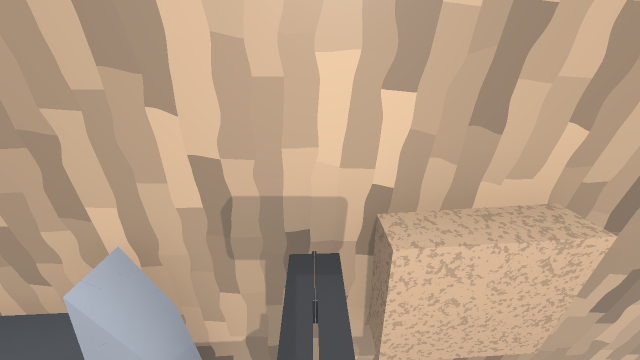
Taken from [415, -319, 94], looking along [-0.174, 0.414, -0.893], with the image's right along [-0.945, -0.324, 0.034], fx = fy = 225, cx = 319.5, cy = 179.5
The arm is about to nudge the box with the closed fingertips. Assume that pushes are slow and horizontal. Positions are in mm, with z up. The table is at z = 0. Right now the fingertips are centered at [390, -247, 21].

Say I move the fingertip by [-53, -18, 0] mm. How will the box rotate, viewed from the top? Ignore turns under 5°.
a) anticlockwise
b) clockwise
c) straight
b

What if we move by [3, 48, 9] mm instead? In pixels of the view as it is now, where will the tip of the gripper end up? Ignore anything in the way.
[278, 342]

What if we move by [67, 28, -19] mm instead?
[174, 244]

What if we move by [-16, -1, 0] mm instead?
[349, 267]
